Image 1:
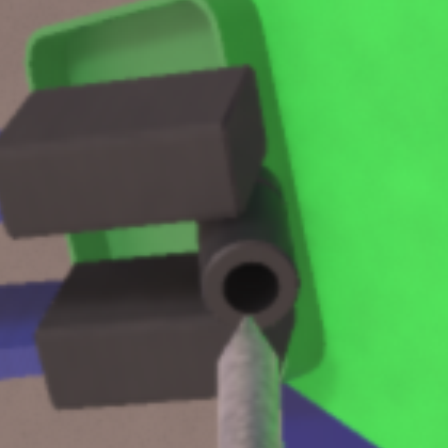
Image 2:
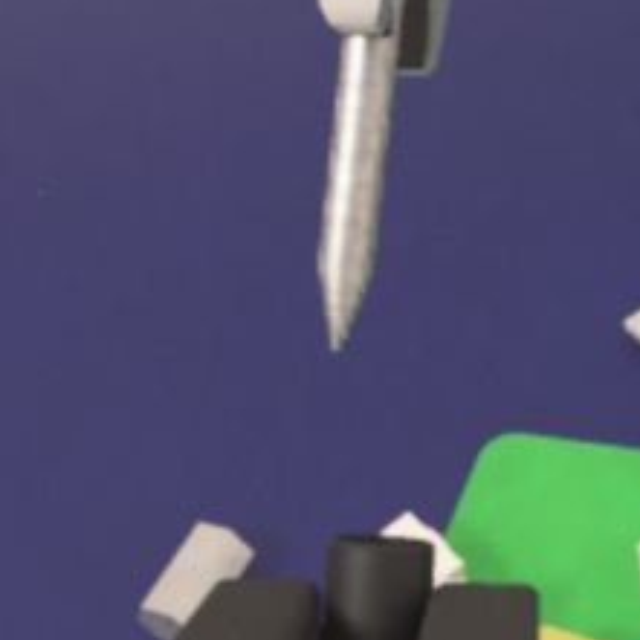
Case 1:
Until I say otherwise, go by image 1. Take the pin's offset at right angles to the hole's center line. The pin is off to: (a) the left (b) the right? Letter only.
a
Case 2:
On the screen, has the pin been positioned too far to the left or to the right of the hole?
It has been positioned too far to the left.
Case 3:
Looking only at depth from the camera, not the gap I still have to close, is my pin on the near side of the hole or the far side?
It's on the near side.
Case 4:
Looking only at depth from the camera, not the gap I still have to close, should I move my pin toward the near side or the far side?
Toward the far side.
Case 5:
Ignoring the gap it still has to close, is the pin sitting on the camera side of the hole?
Yes
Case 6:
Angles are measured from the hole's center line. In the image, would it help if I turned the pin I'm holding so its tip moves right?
No
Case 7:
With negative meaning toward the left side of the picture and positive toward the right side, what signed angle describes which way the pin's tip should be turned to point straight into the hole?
-3°
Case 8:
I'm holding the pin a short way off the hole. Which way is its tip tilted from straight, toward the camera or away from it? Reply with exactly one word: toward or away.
toward
